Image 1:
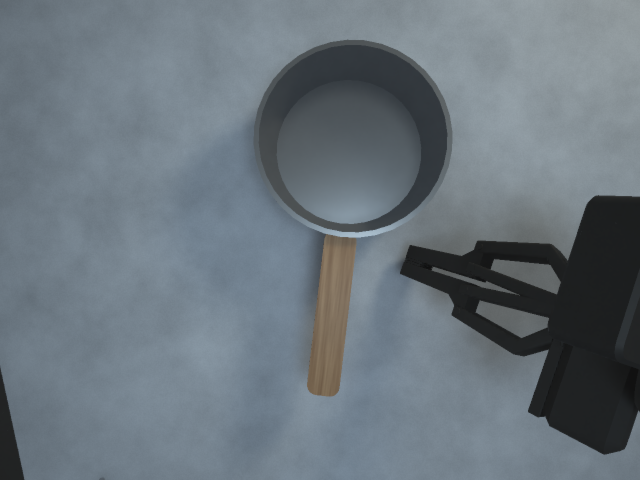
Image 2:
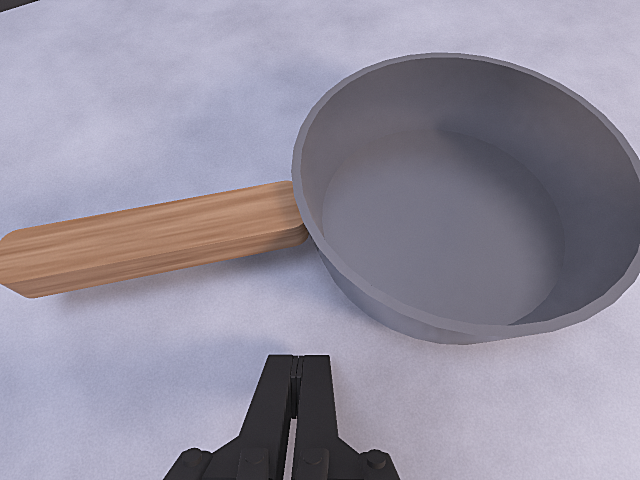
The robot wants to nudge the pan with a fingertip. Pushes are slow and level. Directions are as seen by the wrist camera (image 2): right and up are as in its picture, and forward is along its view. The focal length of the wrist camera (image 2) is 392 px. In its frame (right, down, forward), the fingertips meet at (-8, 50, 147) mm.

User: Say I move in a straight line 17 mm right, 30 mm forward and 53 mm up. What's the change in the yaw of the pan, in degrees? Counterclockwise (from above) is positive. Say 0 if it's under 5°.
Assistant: -18

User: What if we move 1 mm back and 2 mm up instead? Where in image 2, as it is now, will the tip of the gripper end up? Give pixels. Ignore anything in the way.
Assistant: (298, 370)

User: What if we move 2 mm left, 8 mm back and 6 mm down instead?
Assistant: (293, 398)

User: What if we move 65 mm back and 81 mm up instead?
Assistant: (282, 92)

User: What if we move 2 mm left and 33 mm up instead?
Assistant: (293, 287)
